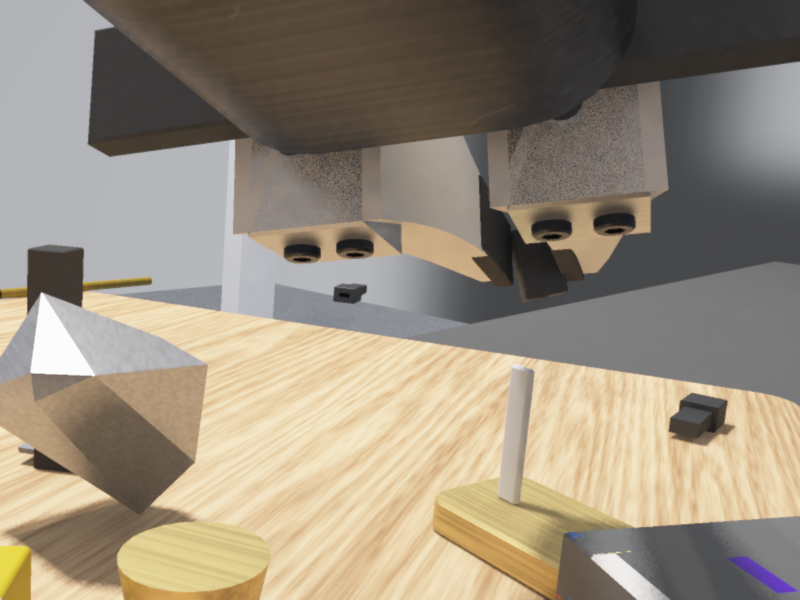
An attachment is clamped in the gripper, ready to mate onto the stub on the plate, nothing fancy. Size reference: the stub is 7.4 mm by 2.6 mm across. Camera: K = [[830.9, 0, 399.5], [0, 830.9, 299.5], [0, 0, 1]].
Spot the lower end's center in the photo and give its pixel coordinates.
(544, 297)
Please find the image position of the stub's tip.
(523, 366)
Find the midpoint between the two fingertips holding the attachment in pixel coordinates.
(537, 253)
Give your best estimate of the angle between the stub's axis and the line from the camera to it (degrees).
77
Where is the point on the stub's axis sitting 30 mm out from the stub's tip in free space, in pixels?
(536, 251)
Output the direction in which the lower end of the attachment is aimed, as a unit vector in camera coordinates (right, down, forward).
[0.20, 0.98, -0.05]
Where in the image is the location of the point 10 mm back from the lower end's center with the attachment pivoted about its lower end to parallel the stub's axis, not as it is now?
(549, 257)
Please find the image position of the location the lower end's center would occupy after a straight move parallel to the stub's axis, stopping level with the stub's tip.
(536, 371)
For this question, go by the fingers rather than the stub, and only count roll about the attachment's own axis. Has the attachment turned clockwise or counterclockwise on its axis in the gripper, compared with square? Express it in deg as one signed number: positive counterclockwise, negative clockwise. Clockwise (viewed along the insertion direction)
12
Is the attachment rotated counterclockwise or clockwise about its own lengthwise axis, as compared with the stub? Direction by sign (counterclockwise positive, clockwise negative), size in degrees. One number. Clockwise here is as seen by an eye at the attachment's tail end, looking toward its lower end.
-42
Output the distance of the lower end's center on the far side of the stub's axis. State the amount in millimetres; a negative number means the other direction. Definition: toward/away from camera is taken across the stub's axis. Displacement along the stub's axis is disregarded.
-3
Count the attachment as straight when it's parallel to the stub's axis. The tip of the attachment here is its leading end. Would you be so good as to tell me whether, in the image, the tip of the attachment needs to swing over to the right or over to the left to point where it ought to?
It needs to swing 18° over to the left.
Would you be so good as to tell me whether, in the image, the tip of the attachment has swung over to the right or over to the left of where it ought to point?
It has swung 18° over to the right.
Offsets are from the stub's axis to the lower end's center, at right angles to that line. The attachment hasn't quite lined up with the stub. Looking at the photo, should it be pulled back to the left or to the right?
It should be pulled back to the left.
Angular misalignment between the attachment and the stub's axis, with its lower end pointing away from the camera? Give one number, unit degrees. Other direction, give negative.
-9
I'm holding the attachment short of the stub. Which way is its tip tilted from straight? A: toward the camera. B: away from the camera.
A
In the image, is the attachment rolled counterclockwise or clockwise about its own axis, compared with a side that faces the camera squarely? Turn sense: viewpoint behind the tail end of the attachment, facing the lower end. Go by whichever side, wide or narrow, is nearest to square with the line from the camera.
Counterclockwise
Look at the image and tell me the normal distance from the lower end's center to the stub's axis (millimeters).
5
